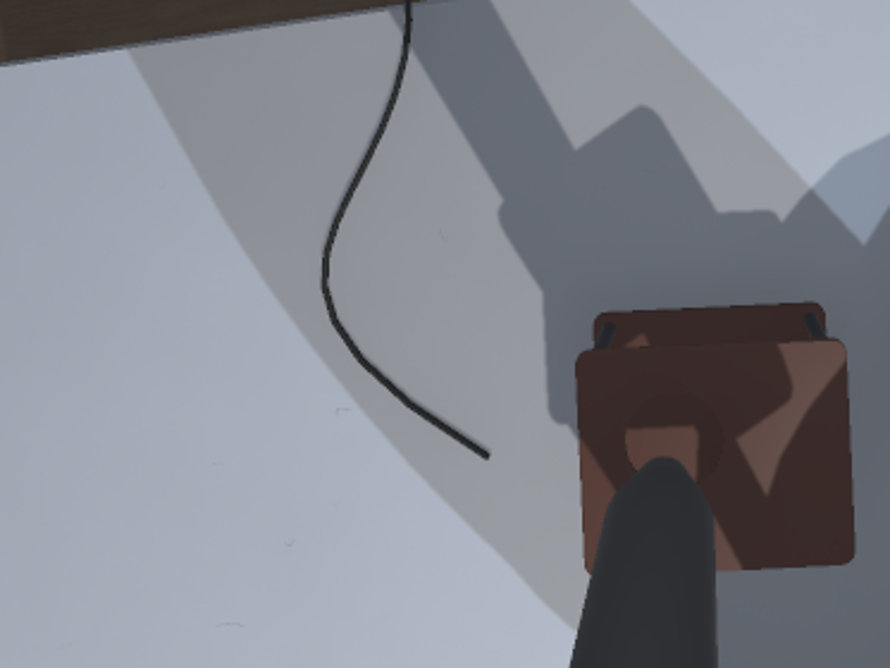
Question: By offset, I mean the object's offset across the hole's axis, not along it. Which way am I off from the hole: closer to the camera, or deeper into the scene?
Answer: Deeper into the scene.
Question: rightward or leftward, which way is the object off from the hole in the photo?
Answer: leftward
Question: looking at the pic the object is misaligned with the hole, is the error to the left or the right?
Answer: to the left
